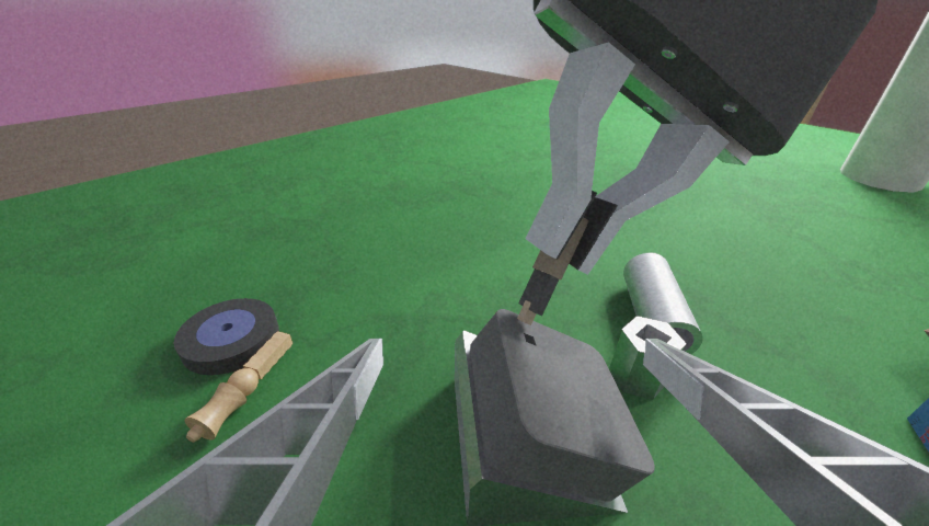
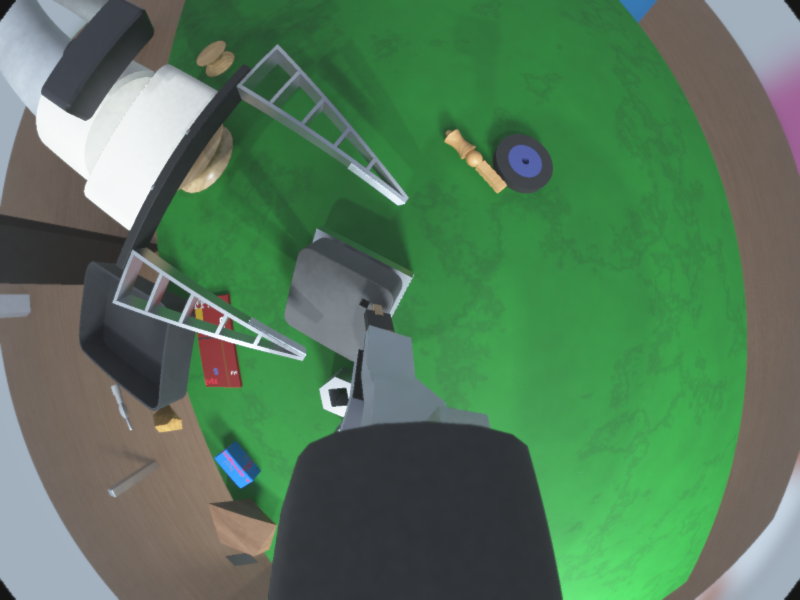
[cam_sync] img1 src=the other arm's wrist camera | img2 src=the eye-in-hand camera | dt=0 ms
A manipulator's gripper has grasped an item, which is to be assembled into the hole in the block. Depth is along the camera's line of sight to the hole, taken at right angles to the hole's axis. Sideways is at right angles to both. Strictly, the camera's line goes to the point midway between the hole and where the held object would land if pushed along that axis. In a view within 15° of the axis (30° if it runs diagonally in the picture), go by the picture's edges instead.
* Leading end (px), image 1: (524, 322)
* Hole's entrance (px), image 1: (529, 339)
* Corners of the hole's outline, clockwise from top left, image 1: (523, 332), (533, 336), (536, 346), (526, 342)
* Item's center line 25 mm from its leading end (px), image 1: (548, 269)
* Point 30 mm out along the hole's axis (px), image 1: (575, 290)
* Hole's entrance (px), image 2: (364, 303)
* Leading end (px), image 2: (375, 307)
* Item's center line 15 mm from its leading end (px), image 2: (379, 325)
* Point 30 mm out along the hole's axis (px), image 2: (343, 330)
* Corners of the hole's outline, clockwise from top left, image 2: (361, 297), (370, 302), (366, 309), (358, 304)
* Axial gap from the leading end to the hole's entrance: 2.0 mm
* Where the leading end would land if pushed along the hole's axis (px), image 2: (377, 305)
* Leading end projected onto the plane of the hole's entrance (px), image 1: (521, 325)
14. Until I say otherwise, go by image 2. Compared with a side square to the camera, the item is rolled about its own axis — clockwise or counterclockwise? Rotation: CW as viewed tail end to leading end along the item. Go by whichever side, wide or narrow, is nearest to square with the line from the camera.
Clockwise
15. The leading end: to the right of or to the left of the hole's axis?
Right
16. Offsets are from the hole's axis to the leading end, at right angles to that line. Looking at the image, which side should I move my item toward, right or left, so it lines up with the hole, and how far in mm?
Left, 6.9 mm
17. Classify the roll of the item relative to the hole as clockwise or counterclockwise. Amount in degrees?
Hard to tell from this view: somewhere between 8 degrees clockwise and 21 degrees counterclockwise. I'd look again from closer, or from another side.
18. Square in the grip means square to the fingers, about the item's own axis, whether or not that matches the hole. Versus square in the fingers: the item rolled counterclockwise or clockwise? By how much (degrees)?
Hard to tell from this view: somewhere between 10 degrees clockwise and 19 degrees counterclockwise. A closer look or another angle would help.
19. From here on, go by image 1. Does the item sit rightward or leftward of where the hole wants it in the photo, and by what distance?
Leftward, 6.7 mm
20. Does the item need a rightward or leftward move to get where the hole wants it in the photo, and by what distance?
Rightward, 6.7 mm
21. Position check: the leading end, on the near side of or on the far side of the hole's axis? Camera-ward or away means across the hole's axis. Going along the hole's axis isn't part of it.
Far side
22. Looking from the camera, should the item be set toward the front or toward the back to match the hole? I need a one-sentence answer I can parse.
It should be set toward the front.
